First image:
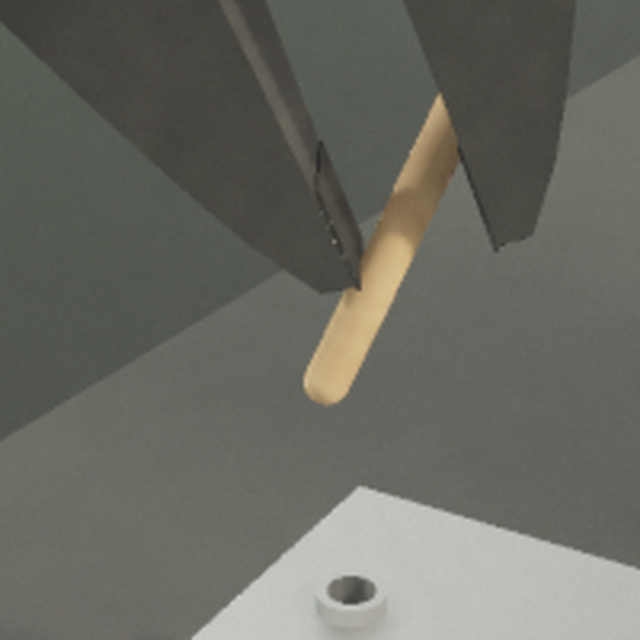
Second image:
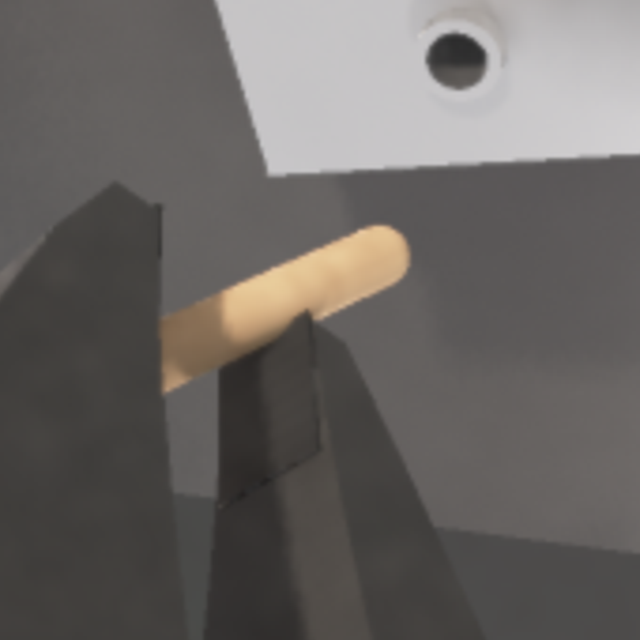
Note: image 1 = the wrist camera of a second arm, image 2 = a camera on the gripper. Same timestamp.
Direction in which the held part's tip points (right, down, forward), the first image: [-0.41, 0.87, 0.28]
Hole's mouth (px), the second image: [456, 61]
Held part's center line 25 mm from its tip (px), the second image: [201, 337]
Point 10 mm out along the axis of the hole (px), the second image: [434, 108]
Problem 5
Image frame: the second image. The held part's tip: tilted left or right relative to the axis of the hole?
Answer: Right
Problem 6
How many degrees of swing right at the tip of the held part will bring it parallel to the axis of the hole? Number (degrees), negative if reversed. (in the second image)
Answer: -29.8
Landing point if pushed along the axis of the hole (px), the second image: [464, 100]
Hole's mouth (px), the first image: [351, 590]
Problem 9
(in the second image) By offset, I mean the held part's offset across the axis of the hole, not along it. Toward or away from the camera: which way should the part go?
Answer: Toward the camera
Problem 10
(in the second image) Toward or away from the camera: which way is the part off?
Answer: Away from the camera
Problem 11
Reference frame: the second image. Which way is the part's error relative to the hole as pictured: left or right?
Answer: Right
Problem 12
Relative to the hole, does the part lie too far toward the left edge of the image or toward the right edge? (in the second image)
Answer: It lies too far toward the right edge.
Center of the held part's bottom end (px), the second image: [399, 247]
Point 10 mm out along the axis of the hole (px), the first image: [351, 528]
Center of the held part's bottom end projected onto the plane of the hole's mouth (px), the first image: [320, 580]
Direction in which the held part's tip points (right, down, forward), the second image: [0.77, -0.37, 0.53]
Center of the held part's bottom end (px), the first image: [317, 401]
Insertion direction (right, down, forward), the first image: [0.05, 0.85, 0.52]
